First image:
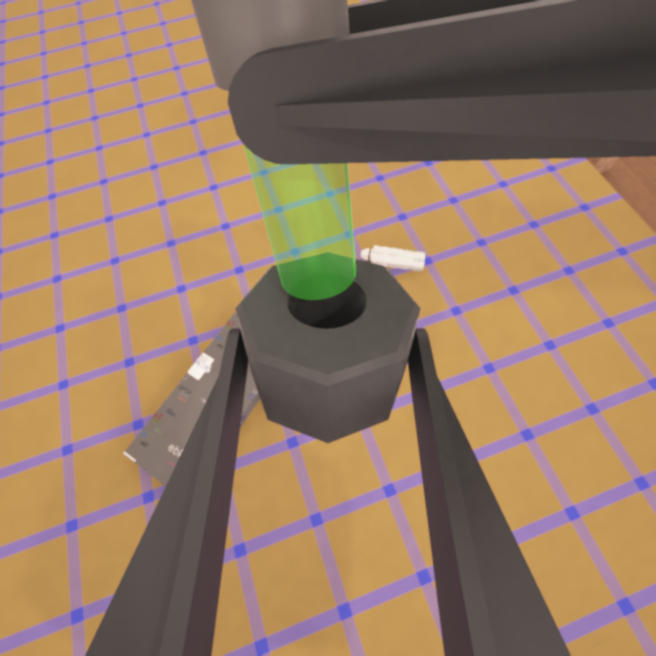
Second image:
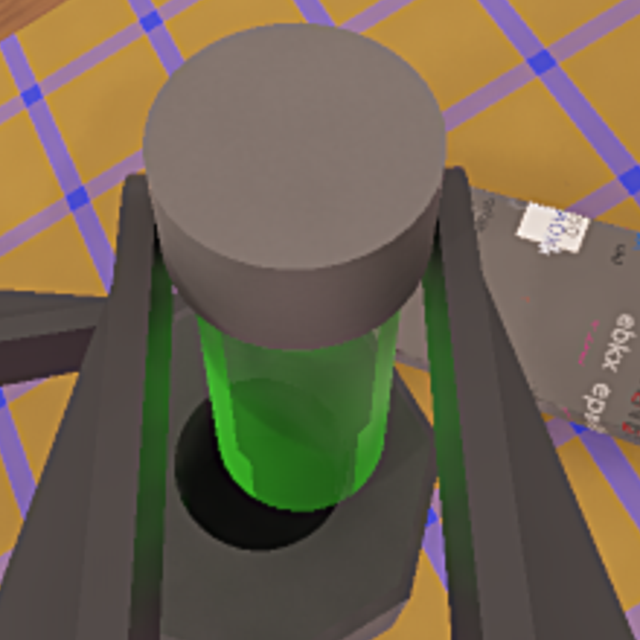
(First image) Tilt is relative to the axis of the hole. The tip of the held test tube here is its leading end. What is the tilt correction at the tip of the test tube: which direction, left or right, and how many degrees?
Left, 7°

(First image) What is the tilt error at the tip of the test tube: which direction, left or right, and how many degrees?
Right, 7°

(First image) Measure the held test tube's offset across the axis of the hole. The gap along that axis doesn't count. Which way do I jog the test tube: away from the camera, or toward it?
toward

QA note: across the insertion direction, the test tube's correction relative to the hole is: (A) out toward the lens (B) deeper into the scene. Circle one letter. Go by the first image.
A

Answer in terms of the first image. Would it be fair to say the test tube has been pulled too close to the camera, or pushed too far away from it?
pushed

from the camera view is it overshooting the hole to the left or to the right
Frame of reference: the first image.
to the left

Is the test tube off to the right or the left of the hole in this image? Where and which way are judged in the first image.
The left
